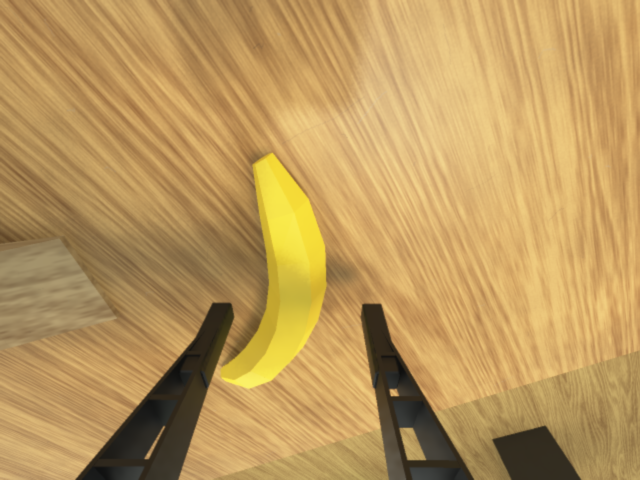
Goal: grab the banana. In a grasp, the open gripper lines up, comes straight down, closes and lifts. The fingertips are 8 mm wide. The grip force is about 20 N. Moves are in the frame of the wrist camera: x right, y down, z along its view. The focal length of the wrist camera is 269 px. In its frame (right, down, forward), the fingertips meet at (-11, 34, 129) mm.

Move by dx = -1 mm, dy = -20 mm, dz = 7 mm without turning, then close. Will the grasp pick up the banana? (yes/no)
yes

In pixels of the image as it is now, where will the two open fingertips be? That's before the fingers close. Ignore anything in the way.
(236, 267) and (357, 267)

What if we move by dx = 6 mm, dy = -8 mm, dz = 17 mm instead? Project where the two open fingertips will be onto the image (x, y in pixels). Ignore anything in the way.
(254, 287) and (367, 288)

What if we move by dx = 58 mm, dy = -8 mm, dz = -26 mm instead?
(363, 306) and (523, 307)

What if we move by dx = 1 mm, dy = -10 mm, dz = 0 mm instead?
(235, 290) and (363, 290)

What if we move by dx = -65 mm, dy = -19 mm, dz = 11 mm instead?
(115, 268) and (233, 269)
